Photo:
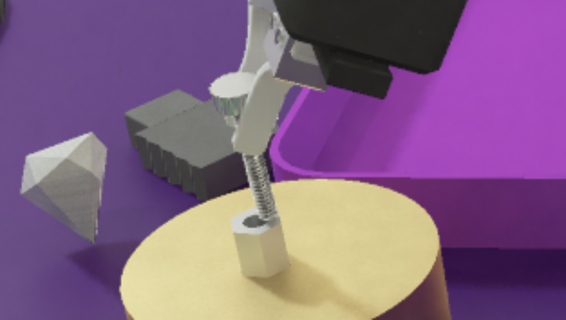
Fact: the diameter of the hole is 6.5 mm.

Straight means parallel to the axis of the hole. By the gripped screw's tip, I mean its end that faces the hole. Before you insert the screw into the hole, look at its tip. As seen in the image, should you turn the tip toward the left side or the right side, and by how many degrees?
The left side, 2 degrees
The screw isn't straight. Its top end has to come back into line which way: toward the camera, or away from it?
away
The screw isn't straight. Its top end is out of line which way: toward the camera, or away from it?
toward
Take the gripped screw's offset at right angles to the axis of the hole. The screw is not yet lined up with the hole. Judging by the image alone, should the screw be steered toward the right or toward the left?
Toward the left
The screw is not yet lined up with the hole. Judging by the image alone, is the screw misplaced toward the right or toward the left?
Toward the right
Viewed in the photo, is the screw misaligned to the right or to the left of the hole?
Right
